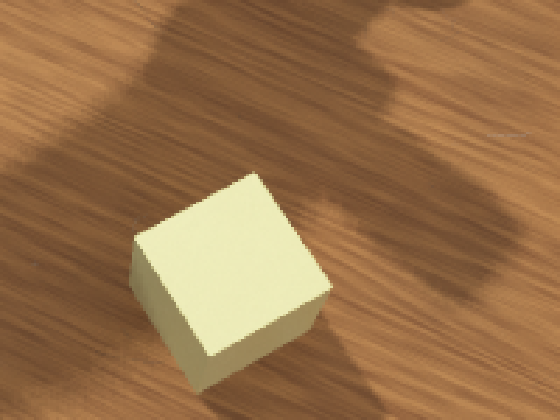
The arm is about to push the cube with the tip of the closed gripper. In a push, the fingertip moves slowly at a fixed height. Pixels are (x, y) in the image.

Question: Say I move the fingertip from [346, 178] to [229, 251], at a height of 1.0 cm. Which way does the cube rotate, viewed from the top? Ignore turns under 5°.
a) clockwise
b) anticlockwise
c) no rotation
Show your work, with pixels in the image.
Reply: In the image, it goes mostly left.
The center of mass is at [225, 285]. Projected to the push's height, it's at [221, 298].
The push's line passes above the center of mass.
Pushing left, above the center of mass, turns it counterclockwise.
Answer: b
